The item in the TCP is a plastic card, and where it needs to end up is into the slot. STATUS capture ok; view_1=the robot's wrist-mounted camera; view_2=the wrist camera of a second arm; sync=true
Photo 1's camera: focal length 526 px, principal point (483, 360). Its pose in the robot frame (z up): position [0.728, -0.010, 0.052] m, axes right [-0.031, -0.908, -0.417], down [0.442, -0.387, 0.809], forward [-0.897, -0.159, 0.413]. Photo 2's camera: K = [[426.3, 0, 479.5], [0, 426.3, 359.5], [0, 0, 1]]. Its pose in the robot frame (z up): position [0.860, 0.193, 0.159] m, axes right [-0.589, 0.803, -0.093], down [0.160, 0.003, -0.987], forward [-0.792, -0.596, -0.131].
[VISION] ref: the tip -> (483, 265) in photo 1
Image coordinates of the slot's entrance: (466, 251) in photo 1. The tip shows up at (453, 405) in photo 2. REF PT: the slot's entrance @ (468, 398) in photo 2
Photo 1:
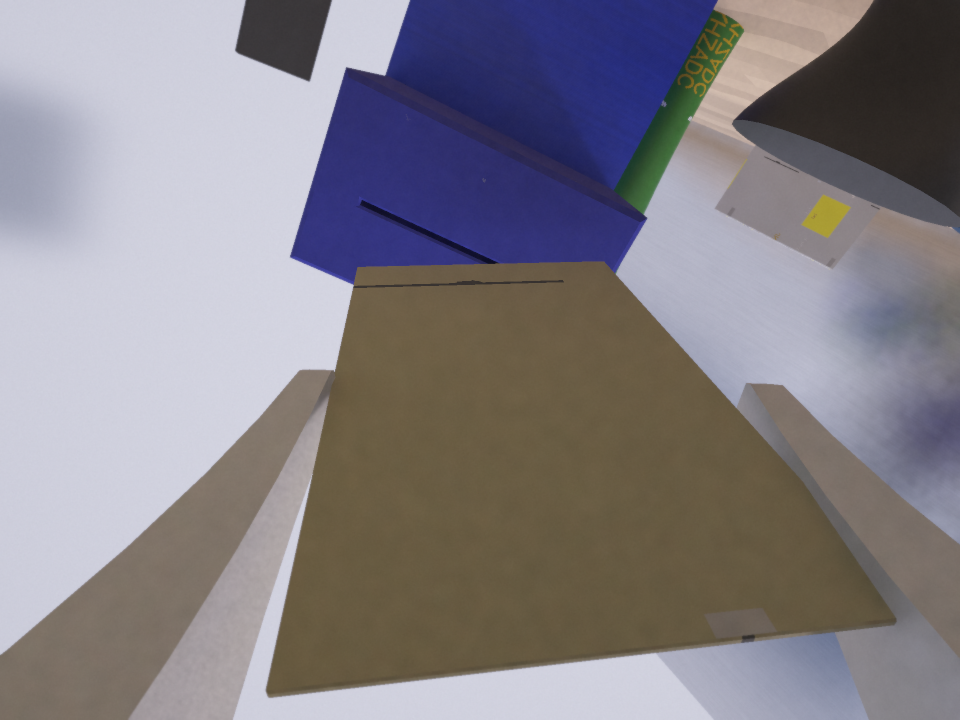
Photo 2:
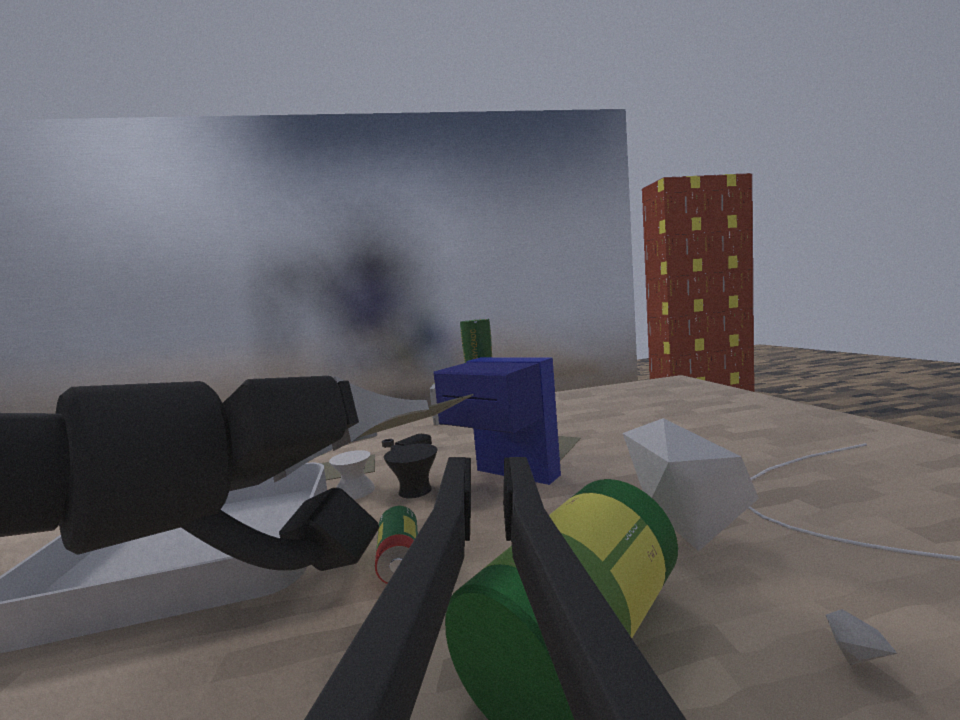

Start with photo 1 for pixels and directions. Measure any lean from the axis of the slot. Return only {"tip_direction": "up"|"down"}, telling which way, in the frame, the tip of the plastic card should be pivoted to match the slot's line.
{"tip_direction": "down"}
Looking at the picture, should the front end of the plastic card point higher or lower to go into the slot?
lower
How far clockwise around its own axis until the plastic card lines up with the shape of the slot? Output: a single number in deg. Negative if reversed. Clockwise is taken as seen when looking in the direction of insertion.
24
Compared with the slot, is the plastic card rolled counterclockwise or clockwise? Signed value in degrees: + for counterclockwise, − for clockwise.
24
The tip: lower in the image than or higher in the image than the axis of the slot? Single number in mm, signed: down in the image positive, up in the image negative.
-1
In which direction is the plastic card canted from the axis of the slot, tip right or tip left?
left
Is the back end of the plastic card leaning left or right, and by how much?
Right, 9°
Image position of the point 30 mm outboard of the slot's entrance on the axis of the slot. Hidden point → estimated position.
(456, 291)
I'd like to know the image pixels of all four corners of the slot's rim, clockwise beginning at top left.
(365, 202), (562, 293), (560, 297), (363, 207)
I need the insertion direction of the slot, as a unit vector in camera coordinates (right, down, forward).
[0.03, -0.44, 0.90]
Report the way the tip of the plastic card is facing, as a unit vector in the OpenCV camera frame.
[-0.13, -0.51, 0.85]
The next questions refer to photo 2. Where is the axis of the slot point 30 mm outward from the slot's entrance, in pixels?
(443, 407)
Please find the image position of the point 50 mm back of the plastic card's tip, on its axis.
(398, 420)
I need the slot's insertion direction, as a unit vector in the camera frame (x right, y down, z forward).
[0.59, -0.16, 0.79]
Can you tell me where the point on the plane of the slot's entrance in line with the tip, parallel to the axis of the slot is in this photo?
(464, 400)
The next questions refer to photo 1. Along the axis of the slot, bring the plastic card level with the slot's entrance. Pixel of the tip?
(485, 249)
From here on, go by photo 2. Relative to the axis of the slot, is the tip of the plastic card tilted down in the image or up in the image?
down
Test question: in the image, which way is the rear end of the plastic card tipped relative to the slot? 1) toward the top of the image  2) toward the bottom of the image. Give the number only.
1
